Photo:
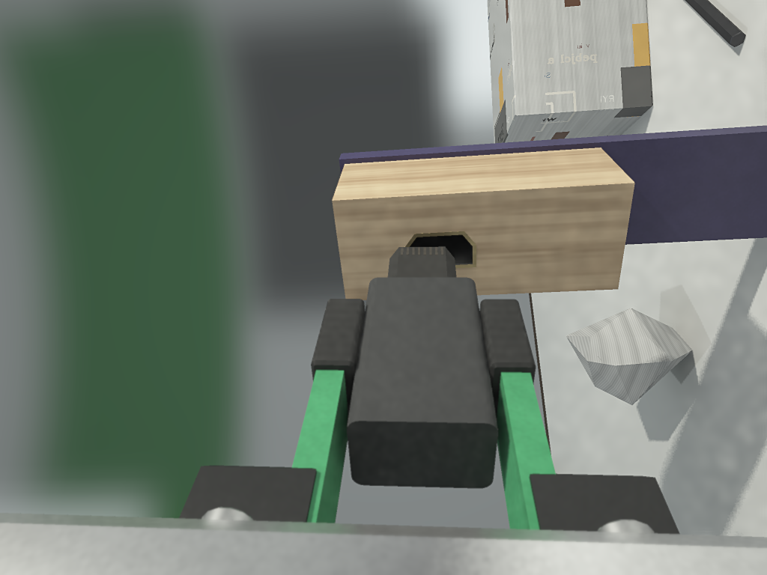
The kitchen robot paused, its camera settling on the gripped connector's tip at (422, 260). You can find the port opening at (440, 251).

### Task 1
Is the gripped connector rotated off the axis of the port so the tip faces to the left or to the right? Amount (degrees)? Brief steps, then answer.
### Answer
Tip at (422, 260)
50 mm back along its center line: (421, 430)
If it were straight, that would be at (425, 425)
The difference has a component of 3.6 px to the left
At about 6.98 px/mm, that's 3.6 / 6.98 = 0.5 mm
Its back end leans asin(0.5 / 50) = 1° that way, so its tip points to the right
=> right, 1°
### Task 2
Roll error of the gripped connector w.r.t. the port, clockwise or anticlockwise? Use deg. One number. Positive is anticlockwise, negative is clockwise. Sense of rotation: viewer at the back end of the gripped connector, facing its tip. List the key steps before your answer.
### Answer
Across its tip, its midline runs from (389, 260) to (454, 260)
Matched to the port, that would run from (389, 262) to (454, 259)
So it's rolled about 3° clockwise
=> -3
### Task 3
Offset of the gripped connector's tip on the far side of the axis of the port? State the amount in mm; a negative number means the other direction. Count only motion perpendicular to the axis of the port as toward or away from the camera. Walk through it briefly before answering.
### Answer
Tip at (422, 260), port at (440, 251)
Gap along the axis ≈ 5.1 mm
Pushed straight in, it lands at (421, 250)
Its miss has a component of 1.8 px nearer to the camera
Scale that way ≈ 3.9 px/mm
Offset = 1.8 / 3.9 = 0.5 mm
=> -0.5
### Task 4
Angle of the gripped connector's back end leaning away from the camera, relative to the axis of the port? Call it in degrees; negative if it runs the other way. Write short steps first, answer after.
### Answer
If it were straight, the gripped connector would be seen about 28° from end-on
It's seen about 29° from end-on
Its back end leans 29 - 28 = 1° further from the camera, so its tip points nearer to the camera
=> 1
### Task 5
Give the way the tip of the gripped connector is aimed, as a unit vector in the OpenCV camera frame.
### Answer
[0.06, -0.53, 0.85]
